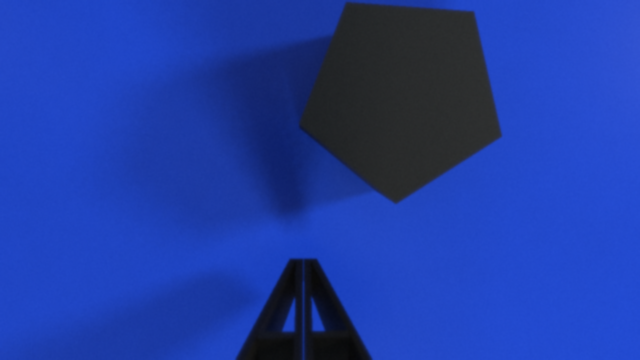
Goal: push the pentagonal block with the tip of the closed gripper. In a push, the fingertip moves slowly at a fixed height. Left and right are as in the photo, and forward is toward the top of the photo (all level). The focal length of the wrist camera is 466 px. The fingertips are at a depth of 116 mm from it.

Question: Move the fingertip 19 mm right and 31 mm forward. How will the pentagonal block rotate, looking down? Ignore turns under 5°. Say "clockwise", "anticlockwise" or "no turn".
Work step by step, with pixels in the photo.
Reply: The push goes from (303, 275) to (380, 150).
In the photo, it goes mostly up.
The center of mass is at (391, 102).
The push's line passes right of the center of mass.
Pushing up, right of the center of mass, turns it counterclockwise.
Answer: anticlockwise
